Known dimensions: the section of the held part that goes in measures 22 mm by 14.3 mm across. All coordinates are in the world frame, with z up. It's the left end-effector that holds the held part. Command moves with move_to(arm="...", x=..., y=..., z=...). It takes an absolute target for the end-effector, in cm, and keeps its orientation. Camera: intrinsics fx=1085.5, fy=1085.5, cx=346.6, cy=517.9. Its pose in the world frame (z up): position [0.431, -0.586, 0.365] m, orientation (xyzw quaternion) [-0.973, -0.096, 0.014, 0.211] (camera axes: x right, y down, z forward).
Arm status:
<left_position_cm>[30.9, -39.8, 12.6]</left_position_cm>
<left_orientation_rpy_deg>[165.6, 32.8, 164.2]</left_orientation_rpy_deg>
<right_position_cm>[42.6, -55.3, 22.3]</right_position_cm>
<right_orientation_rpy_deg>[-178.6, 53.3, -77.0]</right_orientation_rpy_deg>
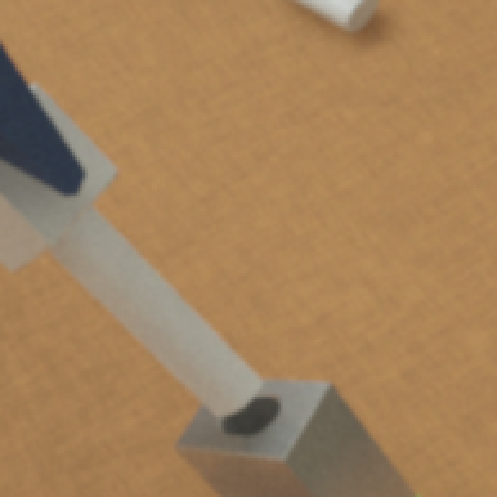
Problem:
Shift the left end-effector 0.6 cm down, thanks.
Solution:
move_to(arm="left", x=30.9, y=-39.8, z=12.0)
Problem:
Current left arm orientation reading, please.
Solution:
[165.6, 32.8, 164.2]
